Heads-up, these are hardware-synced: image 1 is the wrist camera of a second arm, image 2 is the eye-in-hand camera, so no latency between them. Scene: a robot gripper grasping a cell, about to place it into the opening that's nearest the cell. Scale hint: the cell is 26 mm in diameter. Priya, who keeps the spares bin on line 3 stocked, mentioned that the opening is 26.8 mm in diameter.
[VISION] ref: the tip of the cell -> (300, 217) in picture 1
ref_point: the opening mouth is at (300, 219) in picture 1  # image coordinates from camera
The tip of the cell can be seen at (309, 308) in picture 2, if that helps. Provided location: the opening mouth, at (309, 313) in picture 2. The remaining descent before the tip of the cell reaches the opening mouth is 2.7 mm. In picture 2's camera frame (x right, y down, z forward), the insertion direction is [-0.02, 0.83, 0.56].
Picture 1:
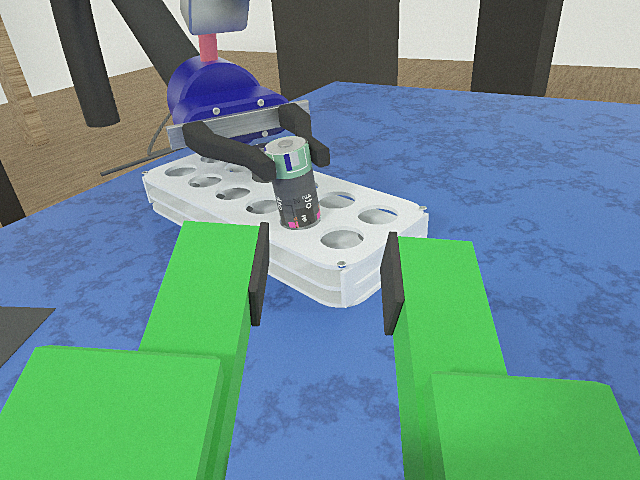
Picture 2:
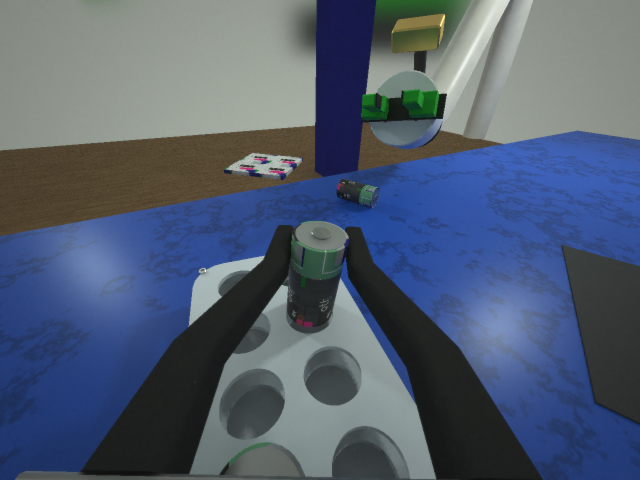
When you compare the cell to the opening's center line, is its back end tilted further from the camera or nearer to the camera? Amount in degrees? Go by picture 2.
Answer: 0°
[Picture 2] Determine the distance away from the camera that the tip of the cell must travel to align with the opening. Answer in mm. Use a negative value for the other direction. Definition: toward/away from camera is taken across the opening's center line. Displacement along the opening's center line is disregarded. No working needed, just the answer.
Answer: -1.3
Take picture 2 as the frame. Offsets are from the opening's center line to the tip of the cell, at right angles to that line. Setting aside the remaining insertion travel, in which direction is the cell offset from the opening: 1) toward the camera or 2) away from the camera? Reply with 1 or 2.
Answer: 2
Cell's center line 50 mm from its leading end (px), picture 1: (285, 144)
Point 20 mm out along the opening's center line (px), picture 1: (297, 191)
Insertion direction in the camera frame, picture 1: [0.06, 0.85, 0.52]
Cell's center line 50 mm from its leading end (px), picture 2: (320, 234)
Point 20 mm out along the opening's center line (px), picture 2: (309, 287)
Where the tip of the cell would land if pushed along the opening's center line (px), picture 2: (309, 311)
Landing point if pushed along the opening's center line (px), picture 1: (301, 220)
